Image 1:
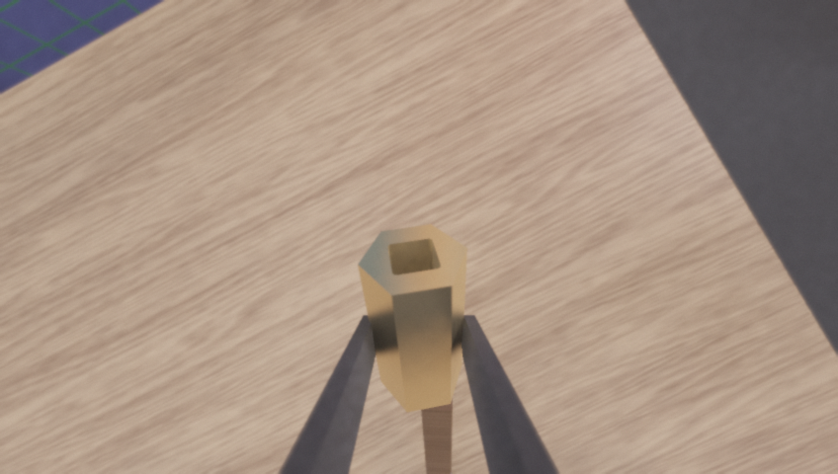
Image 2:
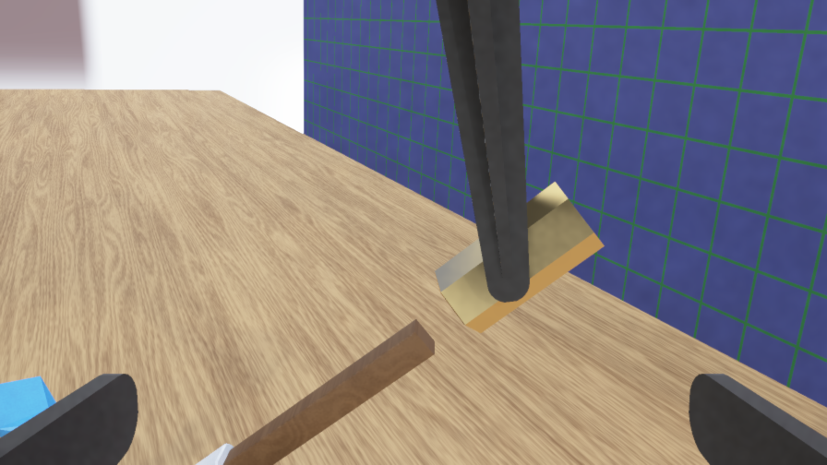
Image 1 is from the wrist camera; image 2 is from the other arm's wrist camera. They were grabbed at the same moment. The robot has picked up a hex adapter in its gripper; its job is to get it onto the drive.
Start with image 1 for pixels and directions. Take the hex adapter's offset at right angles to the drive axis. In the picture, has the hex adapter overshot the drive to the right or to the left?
It has overshot to the left.

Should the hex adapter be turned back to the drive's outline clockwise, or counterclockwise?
clockwise

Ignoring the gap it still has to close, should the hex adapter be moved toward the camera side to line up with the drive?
No
